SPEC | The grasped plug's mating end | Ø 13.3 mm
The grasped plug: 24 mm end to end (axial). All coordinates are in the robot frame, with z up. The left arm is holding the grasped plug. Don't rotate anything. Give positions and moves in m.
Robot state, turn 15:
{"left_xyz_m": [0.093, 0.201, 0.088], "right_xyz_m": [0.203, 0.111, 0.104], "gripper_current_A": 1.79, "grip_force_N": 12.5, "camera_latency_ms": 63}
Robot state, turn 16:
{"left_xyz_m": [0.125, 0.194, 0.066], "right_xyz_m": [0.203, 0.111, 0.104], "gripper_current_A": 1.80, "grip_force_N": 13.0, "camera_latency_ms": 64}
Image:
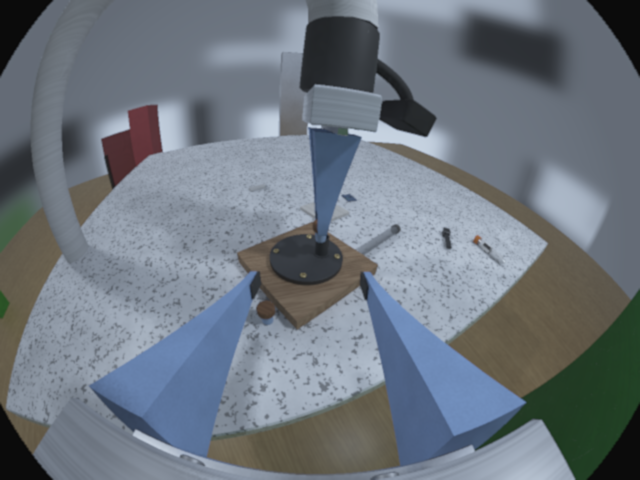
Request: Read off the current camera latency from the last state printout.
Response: 64 ms
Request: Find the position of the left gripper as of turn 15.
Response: [0.093, 0.201, 0.088]
